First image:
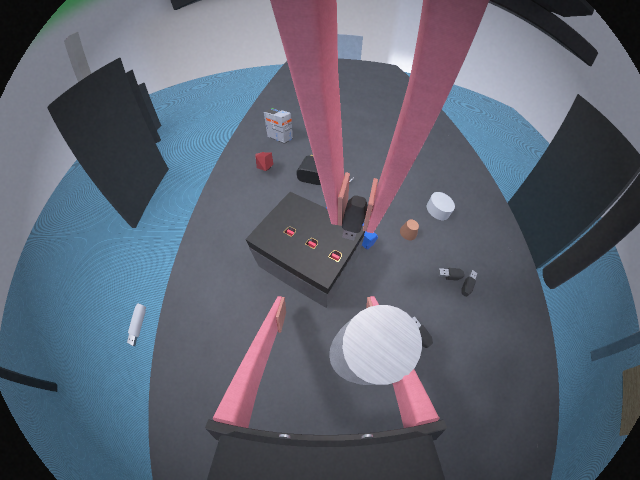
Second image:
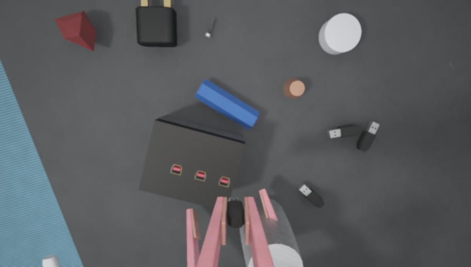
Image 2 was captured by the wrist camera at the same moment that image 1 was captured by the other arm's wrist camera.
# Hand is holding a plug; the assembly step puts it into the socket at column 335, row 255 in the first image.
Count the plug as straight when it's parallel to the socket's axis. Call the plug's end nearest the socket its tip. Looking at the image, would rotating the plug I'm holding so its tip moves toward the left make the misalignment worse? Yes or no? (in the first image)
Yes
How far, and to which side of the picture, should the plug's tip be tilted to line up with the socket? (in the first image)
3° to the right
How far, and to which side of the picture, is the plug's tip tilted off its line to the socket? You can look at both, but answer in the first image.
3° to the left
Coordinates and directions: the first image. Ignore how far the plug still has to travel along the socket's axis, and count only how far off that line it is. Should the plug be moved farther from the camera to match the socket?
Yes
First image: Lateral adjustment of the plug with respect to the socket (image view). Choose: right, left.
Left
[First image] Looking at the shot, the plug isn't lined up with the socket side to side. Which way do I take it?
Left
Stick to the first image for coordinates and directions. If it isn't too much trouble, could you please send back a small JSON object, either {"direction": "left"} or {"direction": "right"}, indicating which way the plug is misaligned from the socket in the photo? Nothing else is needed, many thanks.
{"direction": "right"}
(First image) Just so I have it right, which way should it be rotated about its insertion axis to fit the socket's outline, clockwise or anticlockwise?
Clockwise
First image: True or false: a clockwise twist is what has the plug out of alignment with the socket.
False
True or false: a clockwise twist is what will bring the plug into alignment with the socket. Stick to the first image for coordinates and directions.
True
